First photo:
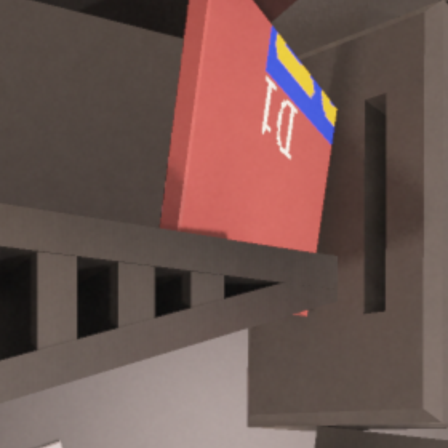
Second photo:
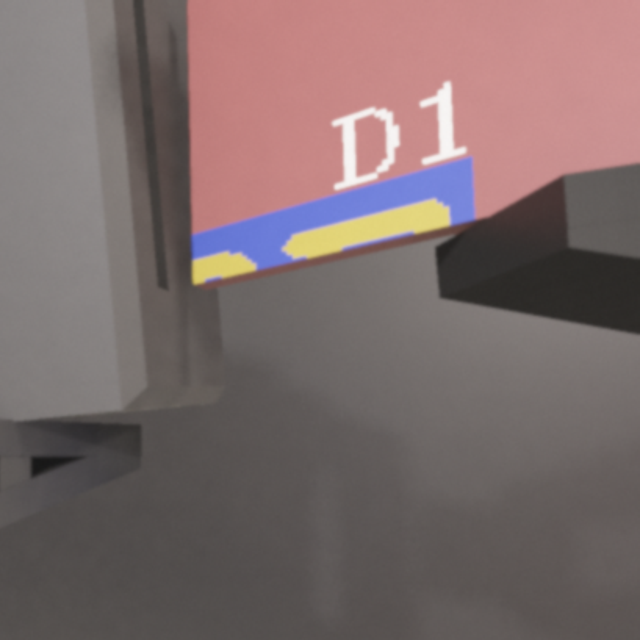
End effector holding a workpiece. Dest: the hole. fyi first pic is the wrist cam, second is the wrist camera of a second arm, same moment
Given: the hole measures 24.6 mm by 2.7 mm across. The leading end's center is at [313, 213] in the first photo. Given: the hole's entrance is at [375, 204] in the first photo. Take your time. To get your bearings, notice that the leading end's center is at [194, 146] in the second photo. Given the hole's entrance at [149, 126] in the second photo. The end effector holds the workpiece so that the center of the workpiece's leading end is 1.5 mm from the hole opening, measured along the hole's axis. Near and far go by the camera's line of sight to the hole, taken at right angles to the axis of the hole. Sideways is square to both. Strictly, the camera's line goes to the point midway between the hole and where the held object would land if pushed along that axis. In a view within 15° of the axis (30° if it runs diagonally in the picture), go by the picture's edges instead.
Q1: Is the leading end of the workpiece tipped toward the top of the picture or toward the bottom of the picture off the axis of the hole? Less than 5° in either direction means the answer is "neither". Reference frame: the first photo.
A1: Down
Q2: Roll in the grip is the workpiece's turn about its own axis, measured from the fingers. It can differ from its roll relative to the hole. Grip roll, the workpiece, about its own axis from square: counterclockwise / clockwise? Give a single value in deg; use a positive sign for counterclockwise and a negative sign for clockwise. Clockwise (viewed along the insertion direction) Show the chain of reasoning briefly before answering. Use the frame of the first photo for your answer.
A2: Across its leading end, its midline runs from [299, 315] to [328, 110]
Square in the fingers, that would run from [313, 315] to [314, 112]
So it's rolled about 8° clockwise
=> -8
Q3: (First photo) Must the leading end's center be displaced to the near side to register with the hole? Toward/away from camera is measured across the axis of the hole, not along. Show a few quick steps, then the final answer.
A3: The first photo: leading end at [313, 213], hole at [375, 204]
The second photo: leading end at [194, 146], hole at [149, 126]
Let g be the gap along the axis, d the offset away from the first photo's camera, and s the offset downward in the first photo
s ≈ 3.9 mm
In the first photo it looks 5.7 mm out along the axis: 0.54 g + 0.84 d - 0.03 s = 5.7
In the second photo it looks 3.3 mm out along the axis: 0.96 g + 0.17 d + 0.22 s = 3.3
Solving: g = 1.5 mm, d = 6.0 mm
=> Yes
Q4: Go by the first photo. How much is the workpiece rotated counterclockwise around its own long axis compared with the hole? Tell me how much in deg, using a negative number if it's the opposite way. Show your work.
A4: Across its leading end, its midline runs from [299, 315] to [328, 110]
Matched to the hole, that would run from [313, 315] to [313, 112]
So it's rolled about 9° clockwise
=> -9
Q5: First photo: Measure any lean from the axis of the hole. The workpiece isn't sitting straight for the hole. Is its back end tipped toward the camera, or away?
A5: Toward
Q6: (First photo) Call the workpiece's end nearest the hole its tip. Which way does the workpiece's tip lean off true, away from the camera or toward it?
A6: Away
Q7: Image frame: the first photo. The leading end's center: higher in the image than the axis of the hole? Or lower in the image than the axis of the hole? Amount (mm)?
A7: 3.9 mm lower
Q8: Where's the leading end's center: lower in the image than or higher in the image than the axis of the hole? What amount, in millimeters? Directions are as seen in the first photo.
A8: 3.9 mm lower
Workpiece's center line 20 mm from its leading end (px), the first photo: [244, 156]
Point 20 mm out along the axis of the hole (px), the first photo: [274, 150]
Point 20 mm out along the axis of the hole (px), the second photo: [450, 38]
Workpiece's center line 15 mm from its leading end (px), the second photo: [386, 76]
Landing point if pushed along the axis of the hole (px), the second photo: [177, 151]
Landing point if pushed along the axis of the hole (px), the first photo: [320, 216]
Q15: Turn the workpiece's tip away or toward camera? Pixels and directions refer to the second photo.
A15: toward
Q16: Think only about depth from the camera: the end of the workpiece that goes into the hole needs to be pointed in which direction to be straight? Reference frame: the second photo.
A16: Toward the camera
